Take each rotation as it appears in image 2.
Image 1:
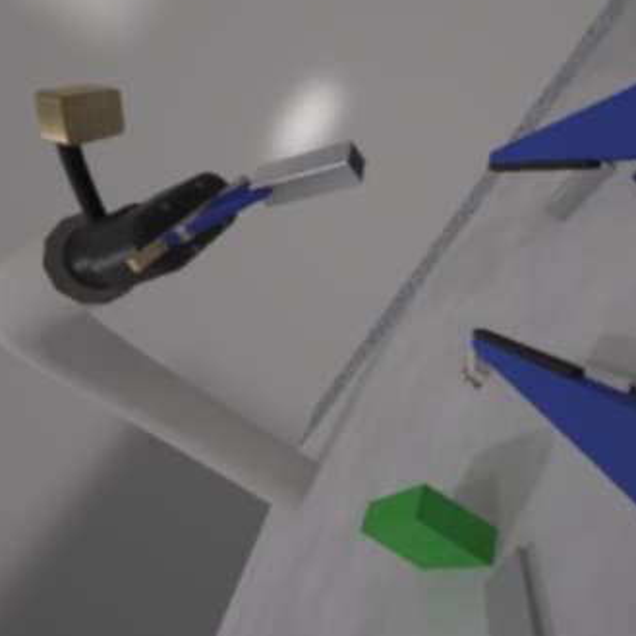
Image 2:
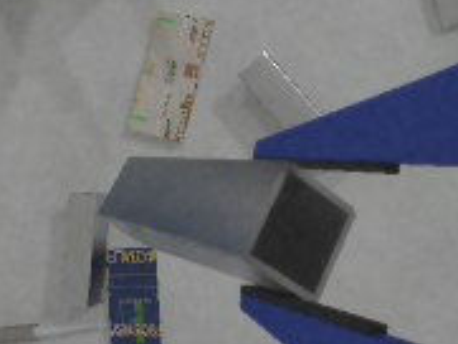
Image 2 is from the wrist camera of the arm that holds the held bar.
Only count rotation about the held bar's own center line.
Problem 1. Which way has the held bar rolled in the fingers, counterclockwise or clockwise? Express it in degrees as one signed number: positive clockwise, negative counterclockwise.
25
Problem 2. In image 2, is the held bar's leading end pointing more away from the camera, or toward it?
away
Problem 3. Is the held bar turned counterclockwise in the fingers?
no
